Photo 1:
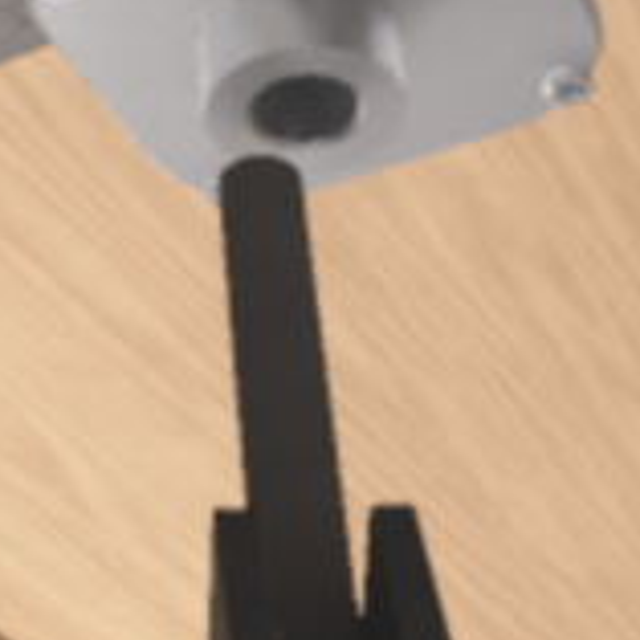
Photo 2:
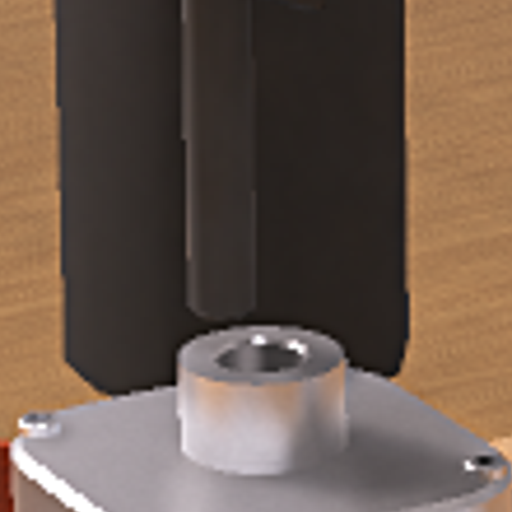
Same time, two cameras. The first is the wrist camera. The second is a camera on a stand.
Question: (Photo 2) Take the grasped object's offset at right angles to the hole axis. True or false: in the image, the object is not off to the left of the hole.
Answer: False

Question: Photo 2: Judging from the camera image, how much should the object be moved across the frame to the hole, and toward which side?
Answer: 4 mm toward the right

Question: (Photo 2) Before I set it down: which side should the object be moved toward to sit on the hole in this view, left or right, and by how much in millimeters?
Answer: Right, 4 millimeters

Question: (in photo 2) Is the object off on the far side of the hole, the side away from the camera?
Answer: Yes

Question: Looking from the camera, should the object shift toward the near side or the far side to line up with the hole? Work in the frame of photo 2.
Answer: Near side
